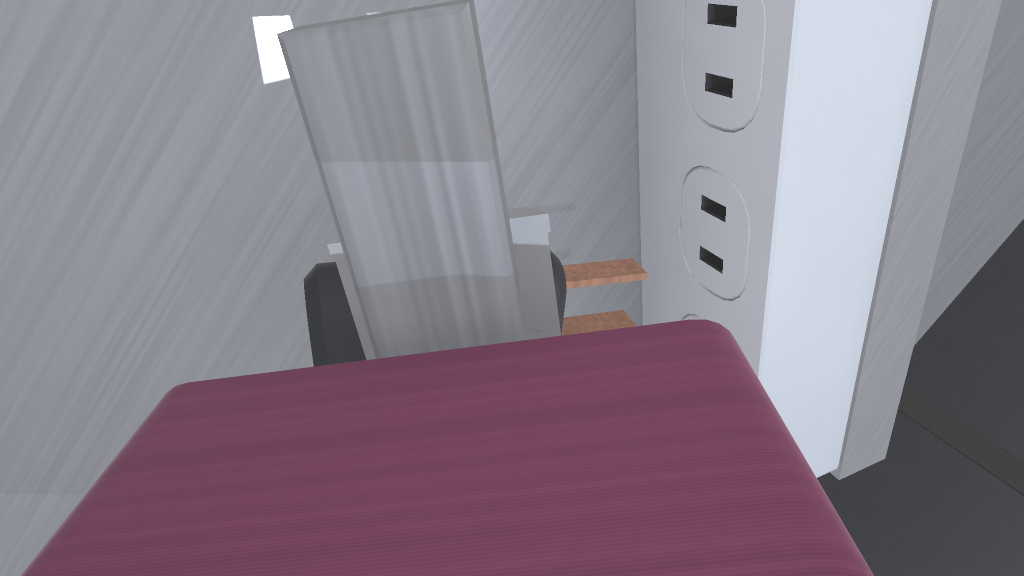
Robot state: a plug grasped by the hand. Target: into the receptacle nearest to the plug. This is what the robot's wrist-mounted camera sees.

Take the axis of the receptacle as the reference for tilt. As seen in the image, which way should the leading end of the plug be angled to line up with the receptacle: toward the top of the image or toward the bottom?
top

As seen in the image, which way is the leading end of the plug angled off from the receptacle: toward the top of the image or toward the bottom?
bottom

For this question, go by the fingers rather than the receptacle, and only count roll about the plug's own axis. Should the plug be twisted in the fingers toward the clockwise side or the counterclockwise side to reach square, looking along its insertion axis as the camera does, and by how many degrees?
the counterclockwise side, 7 degrees

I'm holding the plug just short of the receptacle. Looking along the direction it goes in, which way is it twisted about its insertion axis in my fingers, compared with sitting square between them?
Clockwise

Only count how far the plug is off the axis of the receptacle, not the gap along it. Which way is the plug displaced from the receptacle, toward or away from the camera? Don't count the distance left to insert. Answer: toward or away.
toward

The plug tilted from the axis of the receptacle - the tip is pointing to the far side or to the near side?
far side

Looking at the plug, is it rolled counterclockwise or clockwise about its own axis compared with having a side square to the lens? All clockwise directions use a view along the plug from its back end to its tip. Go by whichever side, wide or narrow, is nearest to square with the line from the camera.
clockwise

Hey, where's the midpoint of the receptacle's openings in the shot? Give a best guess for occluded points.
(712, 234)

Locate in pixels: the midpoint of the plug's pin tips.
(635, 295)

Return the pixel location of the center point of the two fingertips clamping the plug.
(511, 297)

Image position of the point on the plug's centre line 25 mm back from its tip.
(521, 309)

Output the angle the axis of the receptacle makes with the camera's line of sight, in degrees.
57

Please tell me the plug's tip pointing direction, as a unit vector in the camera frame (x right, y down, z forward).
[0.95, -0.11, 0.29]

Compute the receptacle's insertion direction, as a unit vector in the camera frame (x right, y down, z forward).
[0.92, -0.29, 0.26]

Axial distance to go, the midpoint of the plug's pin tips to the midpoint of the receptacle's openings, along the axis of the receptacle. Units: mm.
23.7 mm

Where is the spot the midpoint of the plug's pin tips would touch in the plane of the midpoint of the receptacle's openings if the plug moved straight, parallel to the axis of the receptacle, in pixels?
(730, 263)

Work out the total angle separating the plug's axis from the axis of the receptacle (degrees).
11
